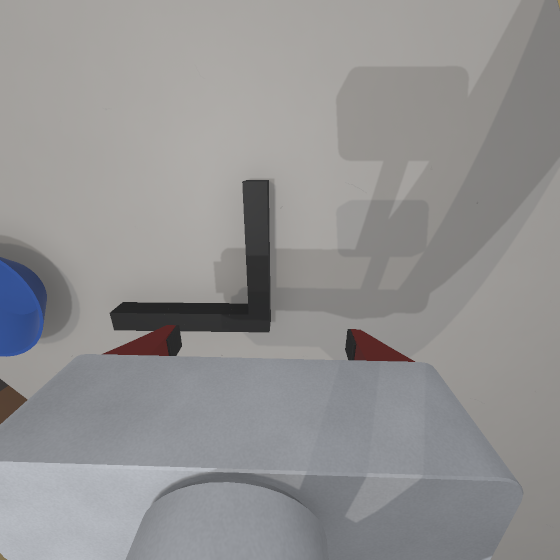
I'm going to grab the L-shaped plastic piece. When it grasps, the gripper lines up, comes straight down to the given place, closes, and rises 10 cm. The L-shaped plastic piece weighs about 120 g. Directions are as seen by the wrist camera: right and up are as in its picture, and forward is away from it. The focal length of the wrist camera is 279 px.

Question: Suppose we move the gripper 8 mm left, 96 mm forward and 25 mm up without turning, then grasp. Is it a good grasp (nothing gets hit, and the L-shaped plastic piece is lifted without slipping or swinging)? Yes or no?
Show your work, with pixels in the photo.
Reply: Open fingertips: (208, 290) and (314, 292)
Their height above the table: 15 mm
Way in: clear.
The fingers overlap it by 9 mm from their tips.
Width at the pads: 19 mm
Once gripped, the pads press on it head-on.
Weight: about 120 g
Center of mass: (220, 289), 39 mm horizontally from the middle of where it's gripped
The pads can hold that.
Answer: Yes
